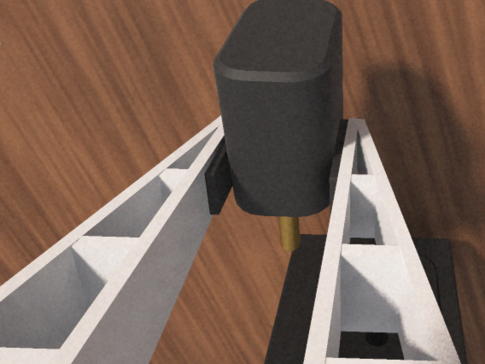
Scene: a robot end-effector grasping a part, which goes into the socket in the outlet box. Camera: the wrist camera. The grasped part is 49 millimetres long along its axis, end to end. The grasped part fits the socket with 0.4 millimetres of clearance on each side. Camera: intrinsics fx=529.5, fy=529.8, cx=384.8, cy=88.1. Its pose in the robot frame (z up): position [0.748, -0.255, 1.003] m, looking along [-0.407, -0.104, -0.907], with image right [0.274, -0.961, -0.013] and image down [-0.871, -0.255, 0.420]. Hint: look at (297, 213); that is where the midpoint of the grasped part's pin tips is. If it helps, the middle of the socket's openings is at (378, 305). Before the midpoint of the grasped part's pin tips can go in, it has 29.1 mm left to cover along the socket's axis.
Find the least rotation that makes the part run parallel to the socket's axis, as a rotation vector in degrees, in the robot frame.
[-2, 7, 0]

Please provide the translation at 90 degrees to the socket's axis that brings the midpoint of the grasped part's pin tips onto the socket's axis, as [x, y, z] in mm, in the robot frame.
[4.9, -19.3, -0.1]

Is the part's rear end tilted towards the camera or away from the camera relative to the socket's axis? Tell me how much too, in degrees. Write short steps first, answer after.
Tip at (297, 213)
30 mm back along its center line: (289, 110)
If it were straight, that would be at (291, 101)
The difference has a component of 8.3 px towards the camera
At about 2.15 px/mm, that's 8.3 / 2.15 = 3.9 mm
Its rear end leans asin(3.9 / 30) = 7° that way, so its tip points away from the camera
So: Towards, 7 deg

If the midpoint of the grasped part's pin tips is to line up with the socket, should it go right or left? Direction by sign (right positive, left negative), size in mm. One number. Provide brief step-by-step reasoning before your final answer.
Tip at (297, 213), socket at (378, 305)
Gap along the axis ≈ 29.1 mm
Pushed straight in, it lands at (302, 303)
Its miss has a component of 75.9 px left
Scale that way ≈ 3.83 px/mm
Offset = 75.9 / 3.83 = 19.8 mm
So: 19.8

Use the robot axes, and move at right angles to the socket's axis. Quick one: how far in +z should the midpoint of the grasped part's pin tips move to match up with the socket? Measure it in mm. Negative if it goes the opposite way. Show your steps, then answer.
Move right ≈ 19.8 mm, along [0.25, -0.96, -0.10]
Move away from the camera ≈ -1.9 mm, along [-0.02, 0.10, -1.00]
z: 19.8 × -0.1 + -1.9 × -1.0 = -0.1 mm
So: -0.1

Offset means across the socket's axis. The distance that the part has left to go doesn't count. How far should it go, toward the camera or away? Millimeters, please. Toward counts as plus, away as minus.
+1.9 mm

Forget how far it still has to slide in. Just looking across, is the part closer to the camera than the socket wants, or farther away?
farther away
